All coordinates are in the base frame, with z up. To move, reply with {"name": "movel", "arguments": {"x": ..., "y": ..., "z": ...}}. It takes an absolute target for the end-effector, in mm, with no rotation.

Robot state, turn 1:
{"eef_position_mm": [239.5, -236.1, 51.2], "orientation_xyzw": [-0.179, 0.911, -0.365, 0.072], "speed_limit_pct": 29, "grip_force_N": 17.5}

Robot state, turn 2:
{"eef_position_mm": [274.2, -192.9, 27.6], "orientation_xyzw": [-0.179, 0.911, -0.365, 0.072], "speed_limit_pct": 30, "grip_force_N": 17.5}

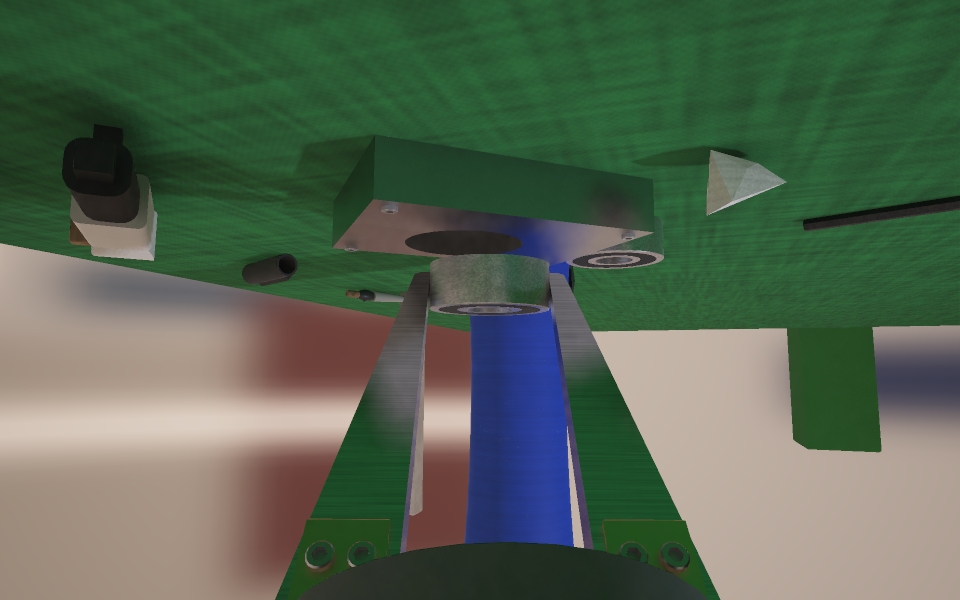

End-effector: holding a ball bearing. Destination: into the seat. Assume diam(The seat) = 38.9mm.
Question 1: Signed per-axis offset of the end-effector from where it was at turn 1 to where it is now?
[34.7, 43.2, -23.6]
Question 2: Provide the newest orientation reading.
[-0.179, 0.911, -0.365, 0.072]
